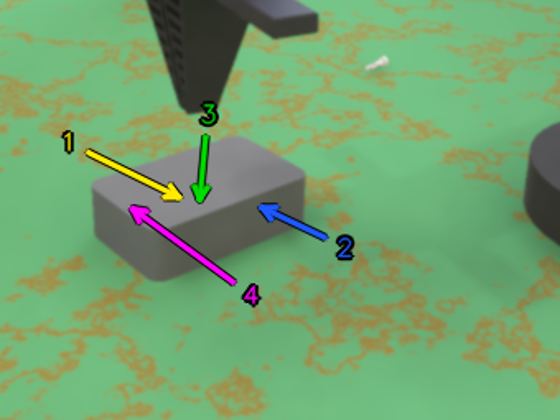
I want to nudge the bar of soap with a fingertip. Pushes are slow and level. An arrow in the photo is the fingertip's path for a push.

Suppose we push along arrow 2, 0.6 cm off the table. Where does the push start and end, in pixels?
From (324, 237) to (261, 207)

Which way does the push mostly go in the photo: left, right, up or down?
left

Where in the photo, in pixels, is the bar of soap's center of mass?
(200, 202)

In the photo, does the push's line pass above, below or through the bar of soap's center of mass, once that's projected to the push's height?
Above it

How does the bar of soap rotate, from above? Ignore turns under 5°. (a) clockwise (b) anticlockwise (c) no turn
b
